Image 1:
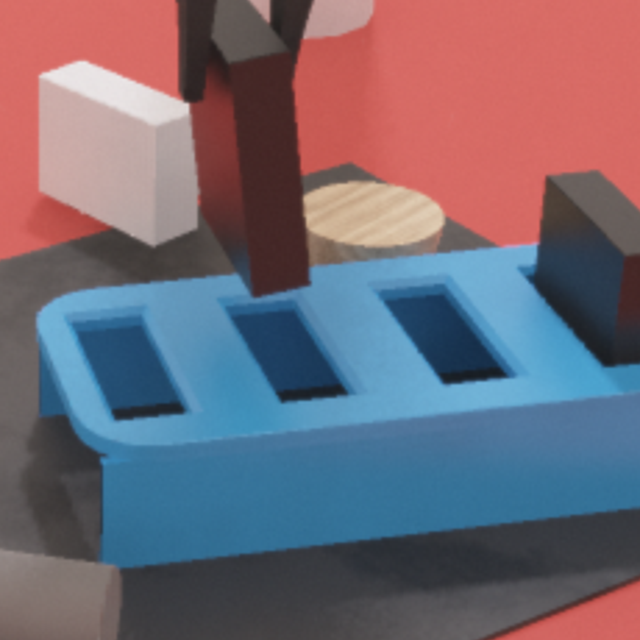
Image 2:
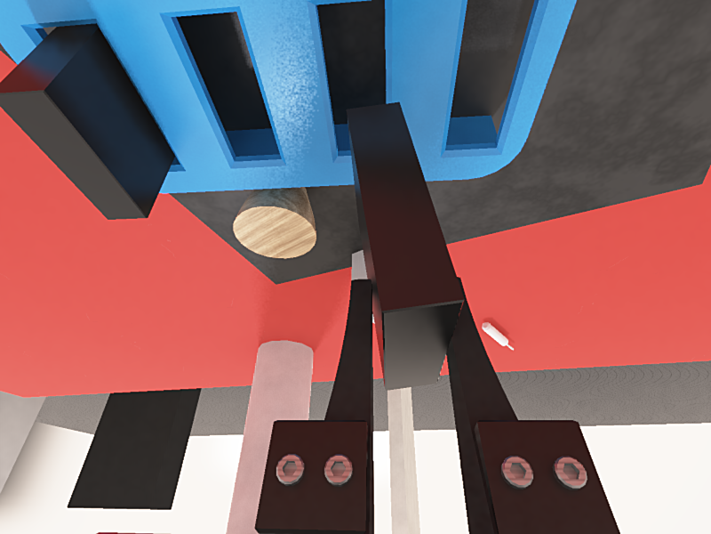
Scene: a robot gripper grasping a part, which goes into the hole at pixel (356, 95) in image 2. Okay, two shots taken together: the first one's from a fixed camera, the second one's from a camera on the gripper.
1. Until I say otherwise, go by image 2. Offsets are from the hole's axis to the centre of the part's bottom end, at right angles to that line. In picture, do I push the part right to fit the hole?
No

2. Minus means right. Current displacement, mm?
-6.6 mm

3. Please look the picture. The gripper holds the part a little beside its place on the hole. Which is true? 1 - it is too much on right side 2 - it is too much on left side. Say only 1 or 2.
1

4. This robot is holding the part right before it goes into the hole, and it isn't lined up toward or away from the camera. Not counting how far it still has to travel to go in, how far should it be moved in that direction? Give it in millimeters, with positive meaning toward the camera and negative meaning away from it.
+15.9 mm

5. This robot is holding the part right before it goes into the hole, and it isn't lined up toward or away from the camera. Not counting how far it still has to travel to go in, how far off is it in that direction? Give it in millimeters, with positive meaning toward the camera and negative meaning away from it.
-15.9 mm

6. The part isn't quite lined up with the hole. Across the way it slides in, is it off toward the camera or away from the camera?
away

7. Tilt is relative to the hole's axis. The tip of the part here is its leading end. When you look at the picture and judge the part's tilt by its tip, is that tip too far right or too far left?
The tip is too far left.
